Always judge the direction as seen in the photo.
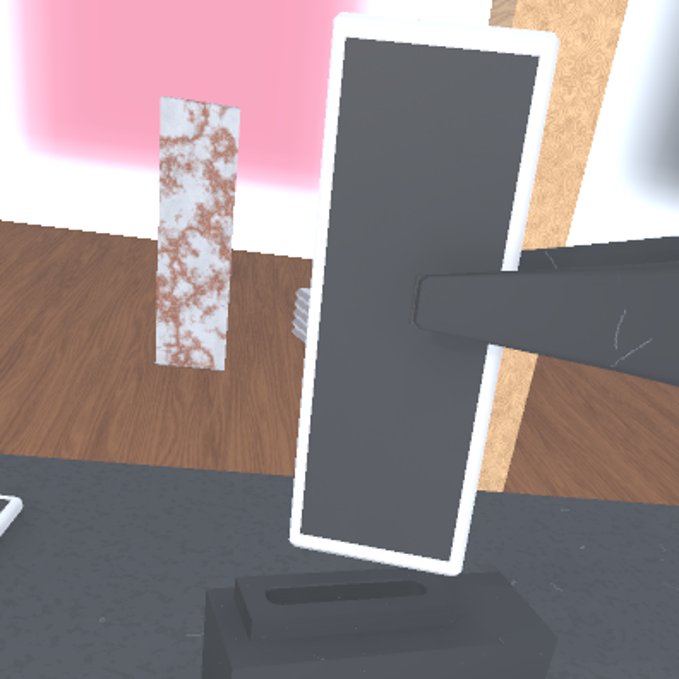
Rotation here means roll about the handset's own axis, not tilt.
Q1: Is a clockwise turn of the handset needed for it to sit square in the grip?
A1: no
